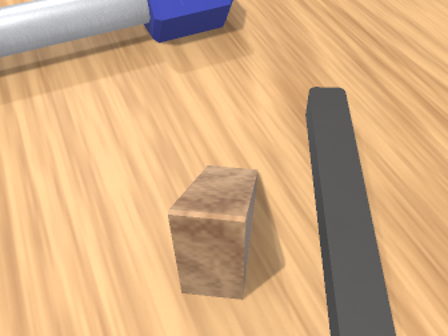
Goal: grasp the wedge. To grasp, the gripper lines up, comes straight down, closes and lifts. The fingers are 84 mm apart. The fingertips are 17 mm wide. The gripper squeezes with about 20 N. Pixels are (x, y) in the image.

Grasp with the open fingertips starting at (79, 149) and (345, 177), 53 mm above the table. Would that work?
No
